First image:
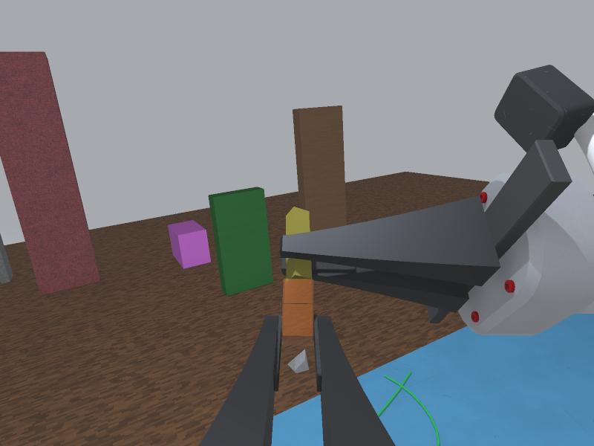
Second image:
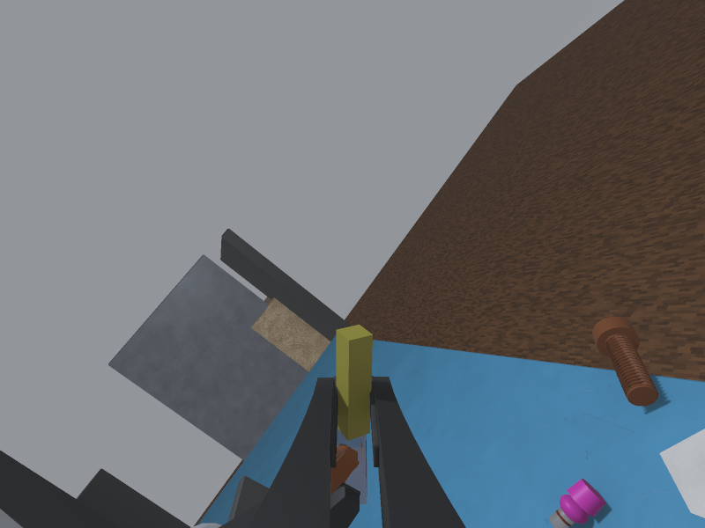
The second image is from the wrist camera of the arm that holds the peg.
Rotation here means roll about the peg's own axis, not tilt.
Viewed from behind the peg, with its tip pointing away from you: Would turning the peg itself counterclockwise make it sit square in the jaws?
No
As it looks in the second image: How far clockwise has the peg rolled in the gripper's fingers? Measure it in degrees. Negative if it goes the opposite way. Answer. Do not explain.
-29
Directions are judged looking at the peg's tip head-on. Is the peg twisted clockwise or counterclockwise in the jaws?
Clockwise
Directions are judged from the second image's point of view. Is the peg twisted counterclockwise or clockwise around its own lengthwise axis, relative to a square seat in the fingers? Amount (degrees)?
Counterclockwise, 29°
